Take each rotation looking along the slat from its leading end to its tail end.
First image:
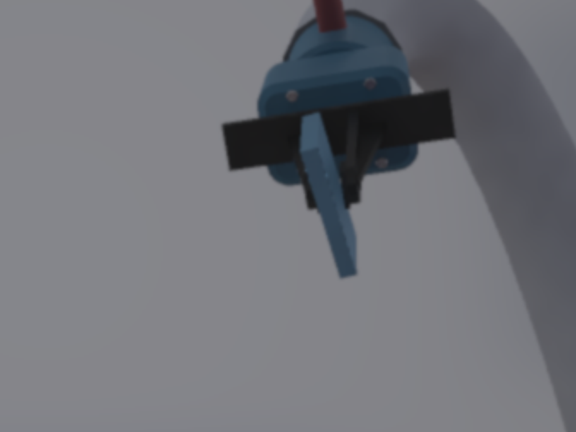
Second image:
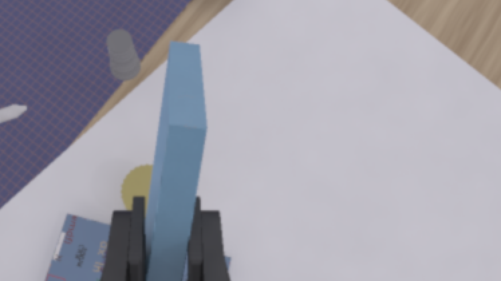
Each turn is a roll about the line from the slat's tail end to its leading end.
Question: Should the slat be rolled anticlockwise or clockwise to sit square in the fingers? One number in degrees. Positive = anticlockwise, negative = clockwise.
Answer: -7
